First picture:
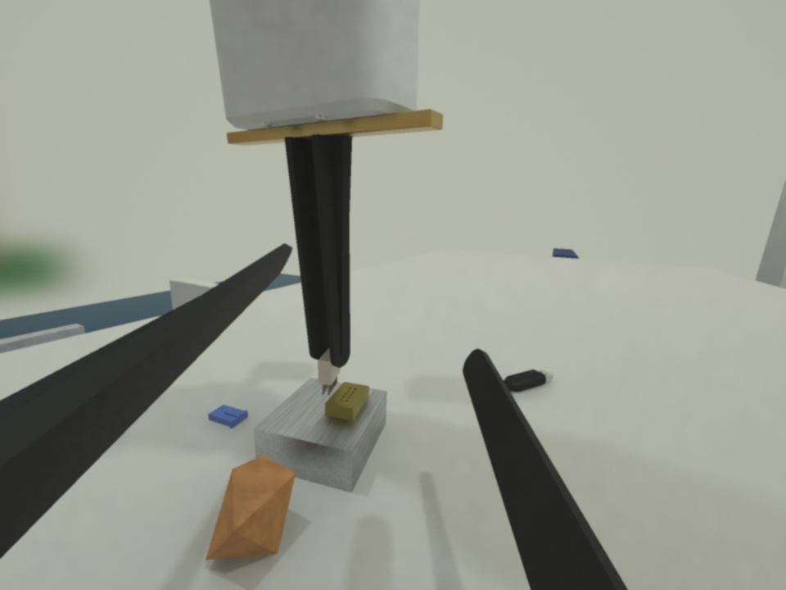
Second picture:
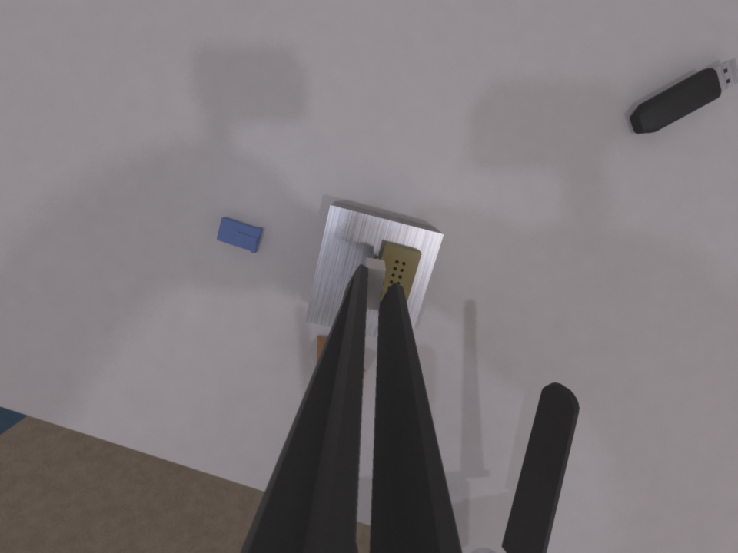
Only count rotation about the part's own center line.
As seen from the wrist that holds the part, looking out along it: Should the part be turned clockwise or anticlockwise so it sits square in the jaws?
clockwise
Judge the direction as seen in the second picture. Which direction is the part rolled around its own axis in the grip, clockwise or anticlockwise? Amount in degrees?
22 degrees anticlockwise
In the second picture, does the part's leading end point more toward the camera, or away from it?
away
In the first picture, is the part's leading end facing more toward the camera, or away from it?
away
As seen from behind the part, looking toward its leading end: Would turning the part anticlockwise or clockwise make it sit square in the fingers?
clockwise
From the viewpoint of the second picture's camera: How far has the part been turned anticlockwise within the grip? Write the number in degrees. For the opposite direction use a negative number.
22
